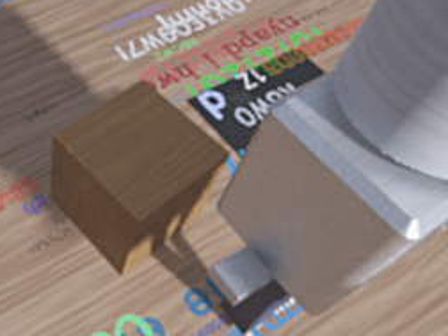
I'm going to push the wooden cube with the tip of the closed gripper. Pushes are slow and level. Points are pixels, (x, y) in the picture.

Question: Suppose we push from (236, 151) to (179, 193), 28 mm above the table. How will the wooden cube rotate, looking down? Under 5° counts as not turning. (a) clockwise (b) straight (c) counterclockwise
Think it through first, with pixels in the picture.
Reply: In the picture, it goes mostly left.
The center of mass is at (132, 177).
The push's line passes below the center of mass.
Pushing left, below the center of mass, turns it clockwise.
Answer: a
